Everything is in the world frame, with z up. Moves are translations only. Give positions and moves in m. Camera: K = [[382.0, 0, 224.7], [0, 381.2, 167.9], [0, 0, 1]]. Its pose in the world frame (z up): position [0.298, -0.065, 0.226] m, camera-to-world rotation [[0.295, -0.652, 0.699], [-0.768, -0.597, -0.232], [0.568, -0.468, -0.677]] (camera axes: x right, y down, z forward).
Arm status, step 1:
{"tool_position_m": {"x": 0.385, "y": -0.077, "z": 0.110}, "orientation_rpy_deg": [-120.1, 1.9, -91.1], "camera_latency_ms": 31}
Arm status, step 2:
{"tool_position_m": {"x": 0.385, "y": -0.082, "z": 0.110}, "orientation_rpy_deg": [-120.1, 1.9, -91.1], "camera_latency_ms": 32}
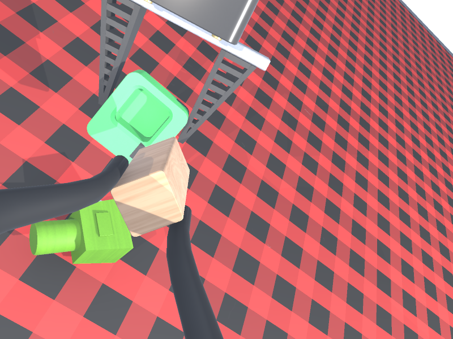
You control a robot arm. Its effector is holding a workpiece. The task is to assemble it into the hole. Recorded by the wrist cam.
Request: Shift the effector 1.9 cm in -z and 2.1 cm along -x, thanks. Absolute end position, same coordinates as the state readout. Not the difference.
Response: {"x": 0.364, "y": -0.082, "z": 0.091}
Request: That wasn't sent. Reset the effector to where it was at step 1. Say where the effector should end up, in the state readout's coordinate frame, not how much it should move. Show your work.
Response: Now at {"x": 0.385, "y": -0.082, "z": 0.110}
Move by {"x": 0.000, "y": 0.005, "z": 0.000}
x: 0.385 + 0.000 = 0.385
y: -0.082 + 0.005 = -0.077
z: 0.110 + 0.000 = 0.110
Answer: {"x": 0.385, "y": -0.077, "z": 0.110}
